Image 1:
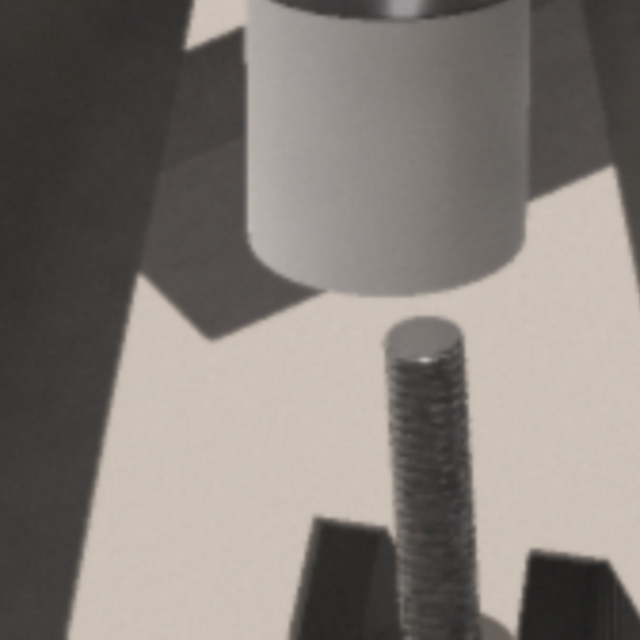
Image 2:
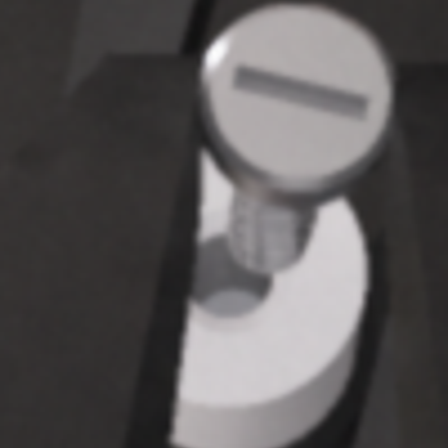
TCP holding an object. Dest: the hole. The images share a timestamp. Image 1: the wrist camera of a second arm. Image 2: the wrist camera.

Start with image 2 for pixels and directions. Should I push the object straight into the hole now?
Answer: No. Tilt the object's back end 3.5° left, pivoting on its tip. Move the object 2.4 mm left. Then push it straight in.
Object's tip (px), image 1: (423, 335)
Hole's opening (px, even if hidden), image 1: (387, 228)
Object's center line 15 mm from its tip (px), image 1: (437, 563)
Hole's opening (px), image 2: (229, 270)
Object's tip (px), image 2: (268, 234)
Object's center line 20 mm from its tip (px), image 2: (293, 125)
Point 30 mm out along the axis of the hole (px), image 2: (219, 103)
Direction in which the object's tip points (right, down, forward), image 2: [-0.10, 0.38, 0.92]
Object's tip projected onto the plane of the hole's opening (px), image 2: (268, 263)
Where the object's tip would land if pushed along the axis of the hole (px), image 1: (424, 235)

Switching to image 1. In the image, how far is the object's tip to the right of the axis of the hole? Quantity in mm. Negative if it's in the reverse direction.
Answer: 2.2
